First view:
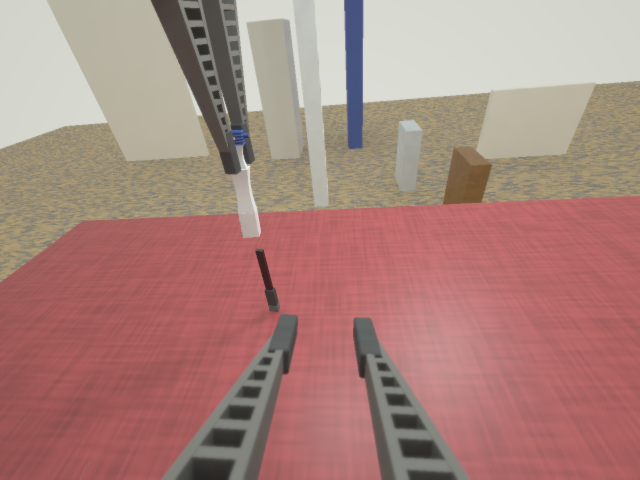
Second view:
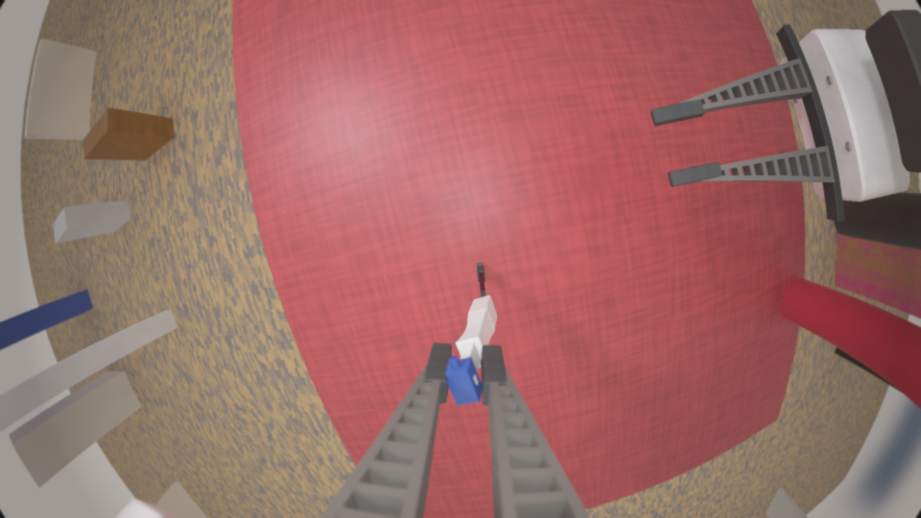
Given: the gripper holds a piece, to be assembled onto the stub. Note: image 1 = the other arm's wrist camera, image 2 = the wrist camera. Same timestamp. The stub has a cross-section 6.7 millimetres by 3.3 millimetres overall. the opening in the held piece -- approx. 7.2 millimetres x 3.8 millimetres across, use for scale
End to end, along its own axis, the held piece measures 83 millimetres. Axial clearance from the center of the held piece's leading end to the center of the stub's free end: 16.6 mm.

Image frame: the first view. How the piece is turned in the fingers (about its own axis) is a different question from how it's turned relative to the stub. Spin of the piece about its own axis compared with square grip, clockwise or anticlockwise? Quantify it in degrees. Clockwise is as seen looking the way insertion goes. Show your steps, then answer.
Across its leading end, its midline runs from (244, 235) to (260, 234)
Square in the fingers, that would run from (245, 233) to (259, 235)
So it's rolled about 21° anticlockwise
=> Anticlockwise, 21°
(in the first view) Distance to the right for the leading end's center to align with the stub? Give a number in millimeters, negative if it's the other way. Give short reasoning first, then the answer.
Leading end at (252, 234), stub at (259, 250)
Gap along the axis ≈ 16.6 mm
Pushed straight on, it lands at (256, 250)
Its miss has a component of 2.8 px to the left
Scale that way ≈ 1.17 px/mm
Offset = 2.8 / 1.17 = 2.4 mm
=> 2.4
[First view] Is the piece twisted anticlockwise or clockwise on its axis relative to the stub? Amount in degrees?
Anticlockwise, 13°
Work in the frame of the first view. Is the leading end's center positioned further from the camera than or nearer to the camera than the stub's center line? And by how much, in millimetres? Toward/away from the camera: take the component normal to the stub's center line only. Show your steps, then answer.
The first view: leading end at (252, 234), stub at (259, 250)
The second view: leading end at (485, 308), stub at (483, 295)
Let g be the gap along the axis, d the offset away from the first view's camera, and s the offset to the right in the first view
s ≈ -2.4 mm
In the first view it looks 13.9 mm out along the axis: 0.81 g + 0.59 d = 13.9
In the second view it looks 0.4 mm across the axis (right is positive): -0.88 d - 0.48 s = 0.4
Solving: g = 16.5 mm, d = 0.9 mm
=> Further, 0.9 mm
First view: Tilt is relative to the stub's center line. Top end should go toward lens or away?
toward
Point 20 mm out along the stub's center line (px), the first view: (254, 231)
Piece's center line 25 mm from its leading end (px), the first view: (247, 207)
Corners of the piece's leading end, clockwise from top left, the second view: (473, 299), (490, 294), (497, 316), (480, 321)
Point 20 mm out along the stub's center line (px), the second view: (484, 306)
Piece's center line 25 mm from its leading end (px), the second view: (480, 324)
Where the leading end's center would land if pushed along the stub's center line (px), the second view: (484, 299)
